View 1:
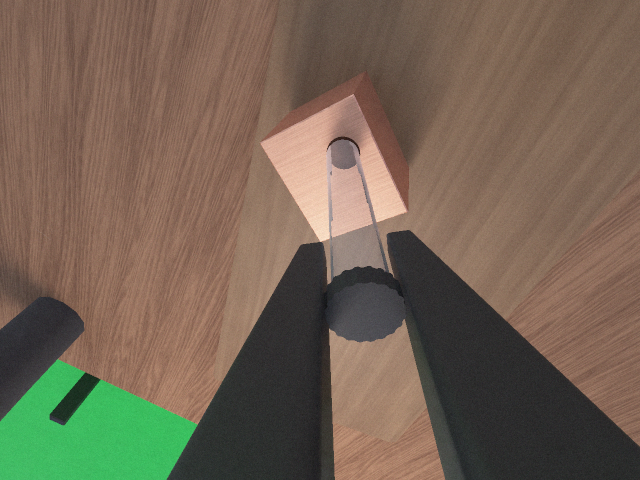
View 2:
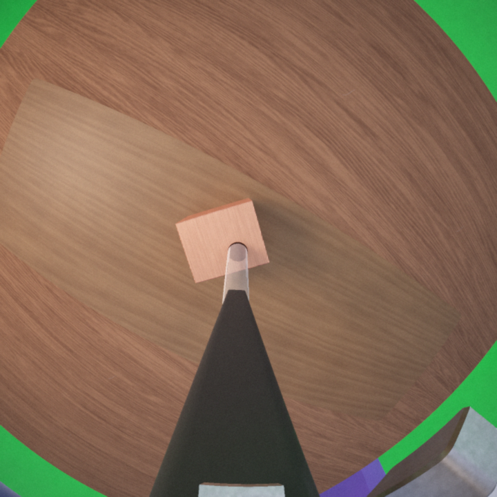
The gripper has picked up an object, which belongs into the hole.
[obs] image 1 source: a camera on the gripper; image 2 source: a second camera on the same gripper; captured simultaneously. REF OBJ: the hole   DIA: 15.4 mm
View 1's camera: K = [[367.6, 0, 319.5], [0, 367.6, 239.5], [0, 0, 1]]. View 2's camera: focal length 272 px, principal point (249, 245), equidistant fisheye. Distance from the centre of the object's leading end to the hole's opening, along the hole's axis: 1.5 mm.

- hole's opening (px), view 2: (237, 251)
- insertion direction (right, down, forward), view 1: [0.20, -0.55, 0.81]

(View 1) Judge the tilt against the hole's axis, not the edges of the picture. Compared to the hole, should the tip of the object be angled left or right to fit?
Right.

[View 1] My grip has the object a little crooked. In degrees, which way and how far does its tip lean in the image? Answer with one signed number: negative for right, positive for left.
11°
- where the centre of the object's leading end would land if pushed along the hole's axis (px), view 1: (342, 153)
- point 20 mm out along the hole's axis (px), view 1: (335, 171)
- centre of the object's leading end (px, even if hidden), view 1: (342, 154)
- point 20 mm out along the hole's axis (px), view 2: (237, 258)

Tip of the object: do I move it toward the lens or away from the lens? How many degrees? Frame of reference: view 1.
Toward the lens, 5°

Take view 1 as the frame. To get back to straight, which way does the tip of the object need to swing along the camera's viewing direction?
Toward the camera
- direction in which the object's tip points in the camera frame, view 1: [0.00, -0.55, 0.84]
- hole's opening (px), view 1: (343, 153)
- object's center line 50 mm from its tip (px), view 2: (236, 288)
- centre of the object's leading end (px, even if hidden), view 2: (237, 252)
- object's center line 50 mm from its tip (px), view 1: (350, 207)

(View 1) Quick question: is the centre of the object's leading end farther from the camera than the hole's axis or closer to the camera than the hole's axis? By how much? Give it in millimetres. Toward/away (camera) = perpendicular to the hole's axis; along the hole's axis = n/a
farther, 0.2 mm
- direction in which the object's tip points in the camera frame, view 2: [-0.02, -0.41, 0.91]
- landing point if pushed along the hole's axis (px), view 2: (237, 251)
